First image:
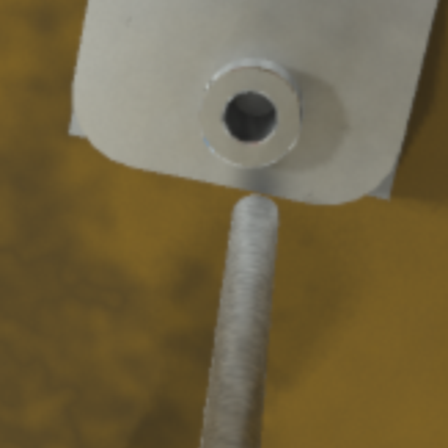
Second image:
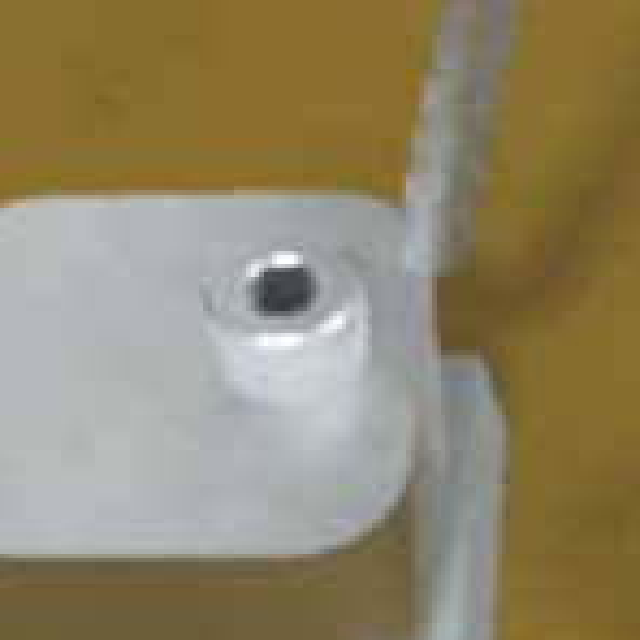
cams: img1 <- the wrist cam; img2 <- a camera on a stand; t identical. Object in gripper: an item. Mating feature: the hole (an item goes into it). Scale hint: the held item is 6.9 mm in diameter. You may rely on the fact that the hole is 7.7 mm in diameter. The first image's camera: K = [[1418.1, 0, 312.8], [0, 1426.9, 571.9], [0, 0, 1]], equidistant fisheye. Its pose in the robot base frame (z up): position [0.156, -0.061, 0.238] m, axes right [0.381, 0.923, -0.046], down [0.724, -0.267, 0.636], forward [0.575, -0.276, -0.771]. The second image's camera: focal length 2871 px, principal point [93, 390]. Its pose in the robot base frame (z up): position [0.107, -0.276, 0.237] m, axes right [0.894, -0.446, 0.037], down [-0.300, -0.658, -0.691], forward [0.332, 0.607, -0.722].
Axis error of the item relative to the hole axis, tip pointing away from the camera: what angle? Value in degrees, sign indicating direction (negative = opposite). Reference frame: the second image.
0
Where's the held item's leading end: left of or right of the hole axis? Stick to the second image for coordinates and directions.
right
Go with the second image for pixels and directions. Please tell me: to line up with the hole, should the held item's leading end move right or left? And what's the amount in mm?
left, 15 mm
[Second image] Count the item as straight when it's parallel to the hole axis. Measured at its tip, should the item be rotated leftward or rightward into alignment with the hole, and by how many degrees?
Rightward, 12°
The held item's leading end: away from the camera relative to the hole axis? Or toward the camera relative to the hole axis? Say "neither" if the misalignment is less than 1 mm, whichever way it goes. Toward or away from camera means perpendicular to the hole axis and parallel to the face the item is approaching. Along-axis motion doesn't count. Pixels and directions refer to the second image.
away
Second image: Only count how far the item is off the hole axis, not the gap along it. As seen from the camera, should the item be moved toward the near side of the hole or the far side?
near
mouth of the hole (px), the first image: [250, 117]
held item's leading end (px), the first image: [255, 215]
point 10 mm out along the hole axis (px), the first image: [246, 130]
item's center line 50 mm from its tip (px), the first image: [234, 406]
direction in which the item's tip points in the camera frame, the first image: [0.02, -0.66, 0.75]
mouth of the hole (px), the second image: [282, 286]
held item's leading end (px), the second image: [430, 250]
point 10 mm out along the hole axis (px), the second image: [271, 209]
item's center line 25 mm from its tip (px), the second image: [470, 45]
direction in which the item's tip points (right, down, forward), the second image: [-0.06, 0.71, 0.70]
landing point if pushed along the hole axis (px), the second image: [431, 257]
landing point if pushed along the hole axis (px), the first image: [256, 214]
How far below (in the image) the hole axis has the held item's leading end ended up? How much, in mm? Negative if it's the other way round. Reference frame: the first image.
+15
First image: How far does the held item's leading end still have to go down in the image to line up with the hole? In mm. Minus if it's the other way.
-15
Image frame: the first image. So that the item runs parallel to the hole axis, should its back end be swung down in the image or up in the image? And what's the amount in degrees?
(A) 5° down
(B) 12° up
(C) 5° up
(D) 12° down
B
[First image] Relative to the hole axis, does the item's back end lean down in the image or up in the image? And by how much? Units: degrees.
down, 12°
